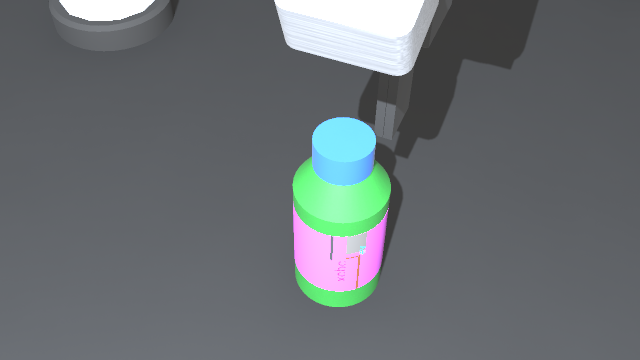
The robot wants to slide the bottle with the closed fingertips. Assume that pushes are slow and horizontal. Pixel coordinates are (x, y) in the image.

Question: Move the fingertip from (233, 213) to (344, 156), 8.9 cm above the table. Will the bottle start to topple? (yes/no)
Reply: yes
